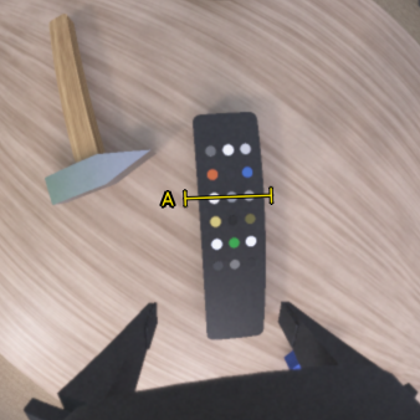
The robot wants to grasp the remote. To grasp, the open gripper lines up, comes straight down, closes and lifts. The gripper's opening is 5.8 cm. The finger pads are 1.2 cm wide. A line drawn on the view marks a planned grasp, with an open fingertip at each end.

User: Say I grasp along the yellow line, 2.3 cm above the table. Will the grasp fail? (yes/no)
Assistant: yes
